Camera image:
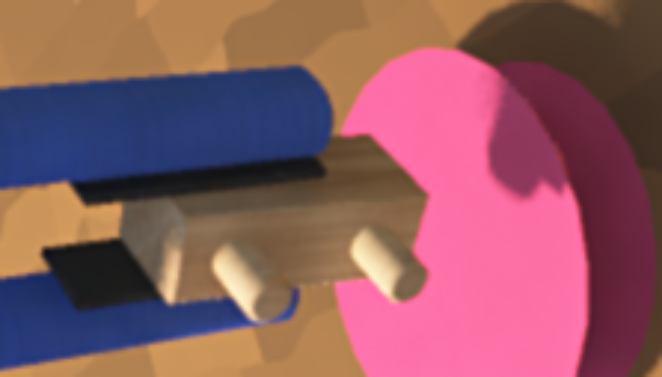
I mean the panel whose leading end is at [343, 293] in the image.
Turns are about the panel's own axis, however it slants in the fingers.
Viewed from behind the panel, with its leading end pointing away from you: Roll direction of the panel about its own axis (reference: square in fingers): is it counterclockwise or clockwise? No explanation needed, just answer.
counterclockwise

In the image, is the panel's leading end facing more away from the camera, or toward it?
toward

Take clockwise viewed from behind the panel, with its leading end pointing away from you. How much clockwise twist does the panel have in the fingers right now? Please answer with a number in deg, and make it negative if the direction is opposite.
-2
